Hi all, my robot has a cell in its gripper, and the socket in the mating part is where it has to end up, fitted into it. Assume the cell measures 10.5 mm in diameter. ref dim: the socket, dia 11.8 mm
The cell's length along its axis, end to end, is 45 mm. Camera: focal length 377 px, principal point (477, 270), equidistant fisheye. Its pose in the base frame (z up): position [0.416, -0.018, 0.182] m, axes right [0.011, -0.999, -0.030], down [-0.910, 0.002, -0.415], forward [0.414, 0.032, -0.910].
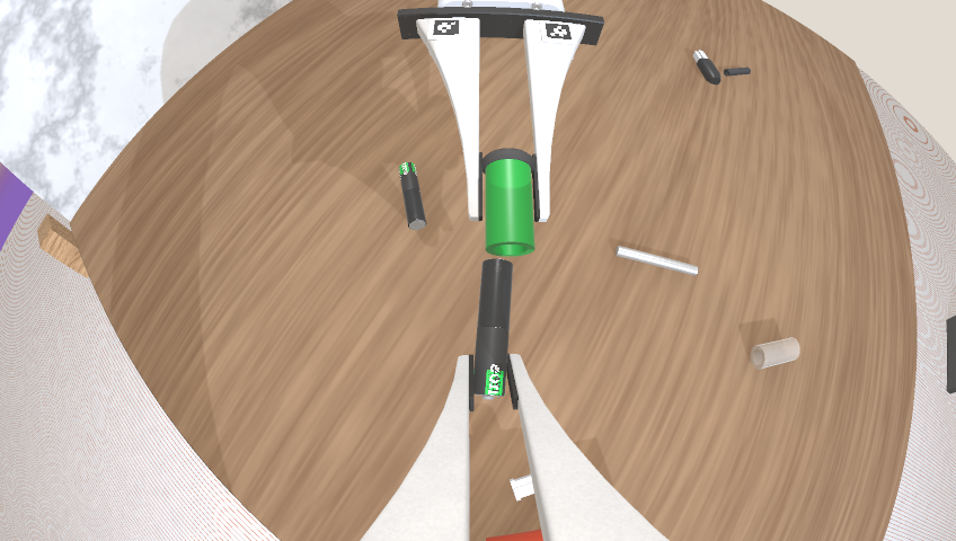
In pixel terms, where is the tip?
(497, 263)
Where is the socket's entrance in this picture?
(510, 249)
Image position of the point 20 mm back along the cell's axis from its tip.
(493, 321)
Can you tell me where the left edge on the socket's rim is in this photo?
(493, 249)
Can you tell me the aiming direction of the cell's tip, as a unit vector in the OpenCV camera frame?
[0.08, -0.95, 0.29]
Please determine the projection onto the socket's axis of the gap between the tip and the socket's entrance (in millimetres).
5.3
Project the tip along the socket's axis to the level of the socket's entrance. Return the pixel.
(497, 248)
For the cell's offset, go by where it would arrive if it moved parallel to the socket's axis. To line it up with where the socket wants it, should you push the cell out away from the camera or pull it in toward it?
Push out
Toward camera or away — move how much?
2.1 mm away from the camera.
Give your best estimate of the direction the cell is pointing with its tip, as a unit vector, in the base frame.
[0.99, -0.07, 0.13]
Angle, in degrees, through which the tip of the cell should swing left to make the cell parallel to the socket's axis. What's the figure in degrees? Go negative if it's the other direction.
4
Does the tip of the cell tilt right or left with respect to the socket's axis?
right
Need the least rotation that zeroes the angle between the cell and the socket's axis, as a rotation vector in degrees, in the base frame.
[-1, -3, 4]
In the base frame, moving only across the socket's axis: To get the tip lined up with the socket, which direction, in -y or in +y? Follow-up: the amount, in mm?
4.4 mm -y
